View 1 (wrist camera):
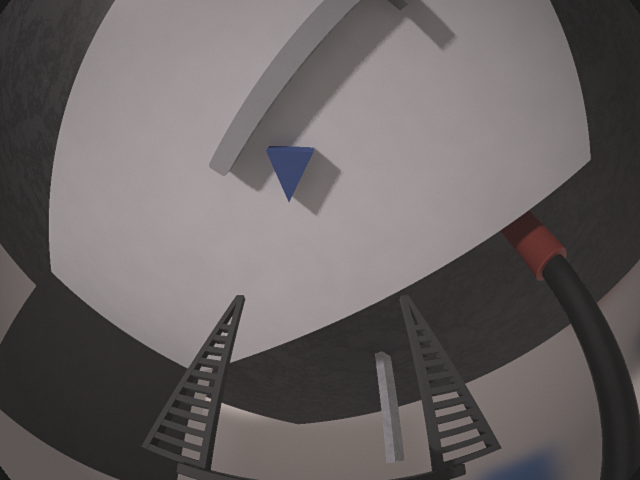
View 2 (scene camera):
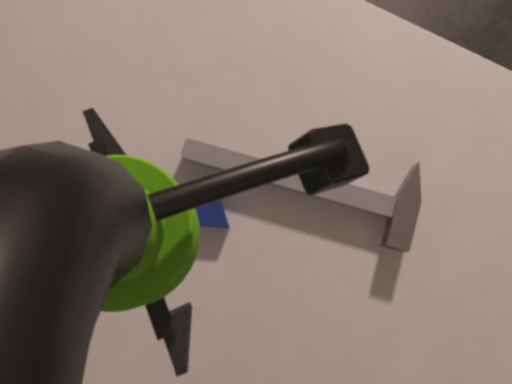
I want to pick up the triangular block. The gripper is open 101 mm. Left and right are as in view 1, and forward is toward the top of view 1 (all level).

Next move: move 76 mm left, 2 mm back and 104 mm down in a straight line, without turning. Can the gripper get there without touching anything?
Yes
